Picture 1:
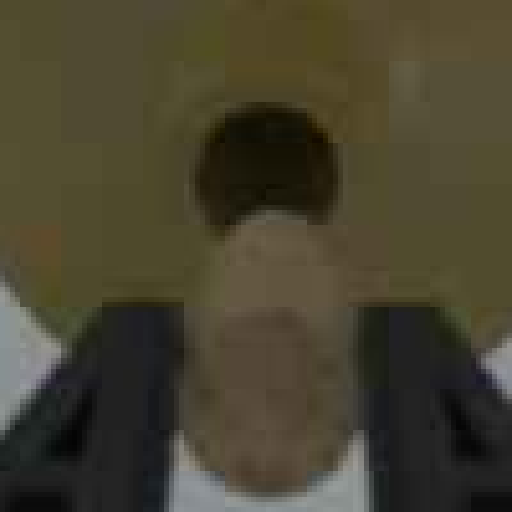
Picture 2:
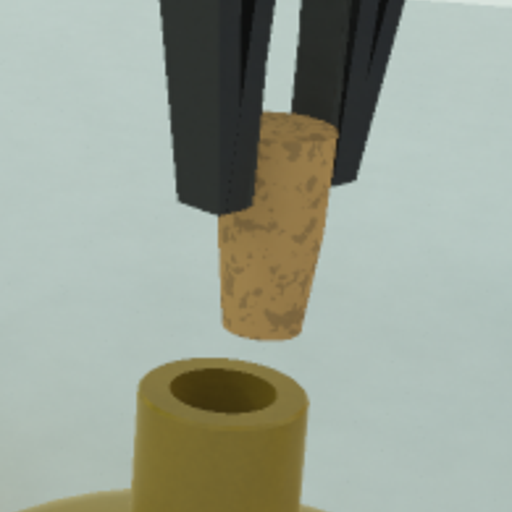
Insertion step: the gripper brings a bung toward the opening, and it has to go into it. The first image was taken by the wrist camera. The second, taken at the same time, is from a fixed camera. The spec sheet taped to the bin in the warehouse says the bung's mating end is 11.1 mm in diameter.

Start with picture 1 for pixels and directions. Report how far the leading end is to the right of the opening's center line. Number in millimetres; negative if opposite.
+1
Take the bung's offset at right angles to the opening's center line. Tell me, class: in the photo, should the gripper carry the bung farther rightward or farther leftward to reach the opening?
It should carry it farther leftward.
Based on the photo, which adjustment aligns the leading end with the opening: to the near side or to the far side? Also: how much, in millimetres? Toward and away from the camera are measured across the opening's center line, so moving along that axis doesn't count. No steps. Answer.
near side, 4 mm
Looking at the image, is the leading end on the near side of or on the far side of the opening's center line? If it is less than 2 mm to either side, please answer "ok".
far side
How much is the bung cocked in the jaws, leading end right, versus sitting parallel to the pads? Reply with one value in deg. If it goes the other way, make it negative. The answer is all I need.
+1
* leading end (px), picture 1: [274, 267]
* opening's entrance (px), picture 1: [266, 177]
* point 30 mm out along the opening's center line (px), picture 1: [247, 338]
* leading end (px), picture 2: [261, 326]
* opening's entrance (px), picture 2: [223, 390]
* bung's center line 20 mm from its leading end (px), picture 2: [278, 145]
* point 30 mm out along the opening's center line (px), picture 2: [242, 125]
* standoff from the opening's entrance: 9 mm
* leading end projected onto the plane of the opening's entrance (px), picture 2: [255, 399]
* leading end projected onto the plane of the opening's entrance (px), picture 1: [278, 225]
